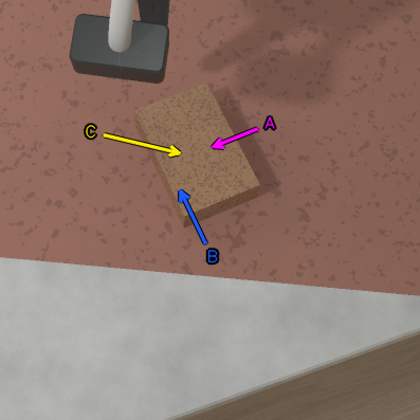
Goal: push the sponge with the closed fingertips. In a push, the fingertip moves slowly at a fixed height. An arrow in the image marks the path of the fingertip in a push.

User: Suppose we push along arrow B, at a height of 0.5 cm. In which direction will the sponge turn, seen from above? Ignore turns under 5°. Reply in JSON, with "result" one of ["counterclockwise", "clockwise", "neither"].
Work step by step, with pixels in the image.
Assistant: The push goes from [205, 242] to [180, 191].
In the image, it goes mostly up.
The center of mass is at [195, 154].
The push's line passes left of the center of mass.
Pushing up, left of the center of mass, turns it clockwise.
Answer: {"result": "clockwise"}
